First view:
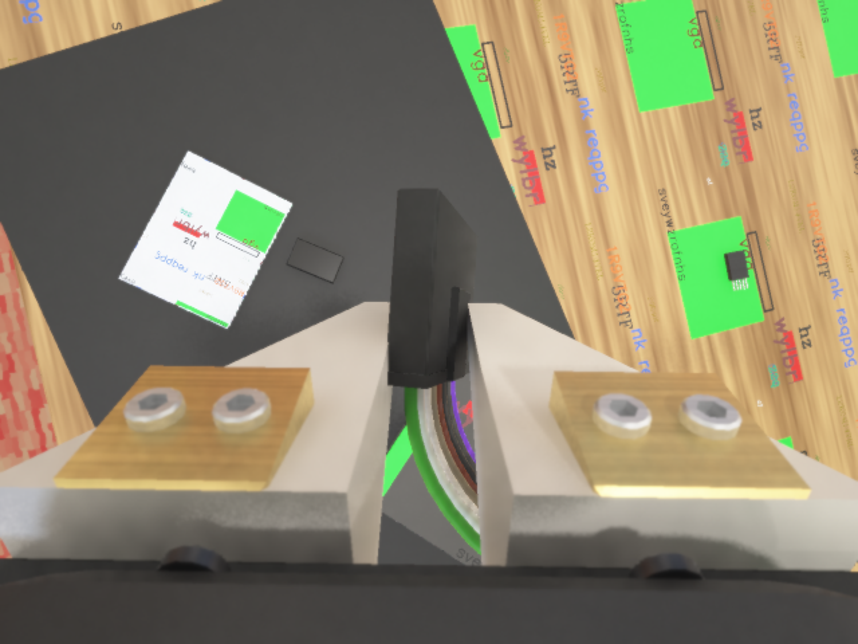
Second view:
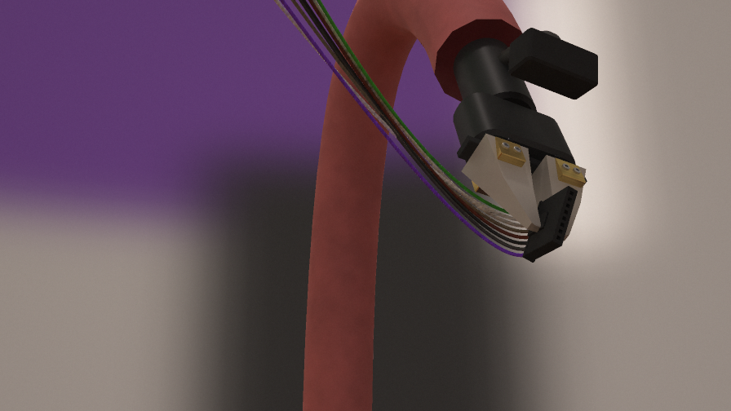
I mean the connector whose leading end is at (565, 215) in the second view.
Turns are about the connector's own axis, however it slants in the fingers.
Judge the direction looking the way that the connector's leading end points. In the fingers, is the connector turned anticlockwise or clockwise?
anticlockwise
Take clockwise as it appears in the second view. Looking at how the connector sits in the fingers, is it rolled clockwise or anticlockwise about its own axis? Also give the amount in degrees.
14 deg clockwise
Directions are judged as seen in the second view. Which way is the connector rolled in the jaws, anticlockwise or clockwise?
clockwise
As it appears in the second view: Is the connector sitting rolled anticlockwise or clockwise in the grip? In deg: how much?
14 deg clockwise
